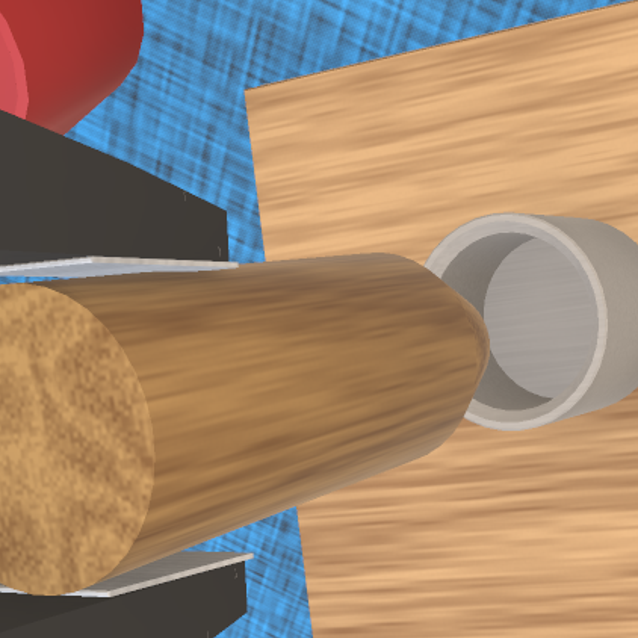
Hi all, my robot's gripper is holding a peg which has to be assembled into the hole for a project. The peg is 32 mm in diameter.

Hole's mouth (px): (505, 322)
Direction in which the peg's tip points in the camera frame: [0.37, -0.09, 0.92]
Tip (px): (441, 344)
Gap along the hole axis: 26.4 mm
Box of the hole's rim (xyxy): [426, 232, 588, 411]
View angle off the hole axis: 26°
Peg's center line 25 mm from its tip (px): (359, 363)
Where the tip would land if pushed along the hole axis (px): (511, 335)
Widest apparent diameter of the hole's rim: 179 px
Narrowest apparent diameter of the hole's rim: 161 px
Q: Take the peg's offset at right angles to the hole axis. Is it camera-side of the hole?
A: Yes.
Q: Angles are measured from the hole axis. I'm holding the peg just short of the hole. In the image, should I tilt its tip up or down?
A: Down
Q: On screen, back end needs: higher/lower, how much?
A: Higher, 3°
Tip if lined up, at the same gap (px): (434, 329)
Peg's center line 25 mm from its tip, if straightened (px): (358, 355)
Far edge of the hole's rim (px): (426, 331)
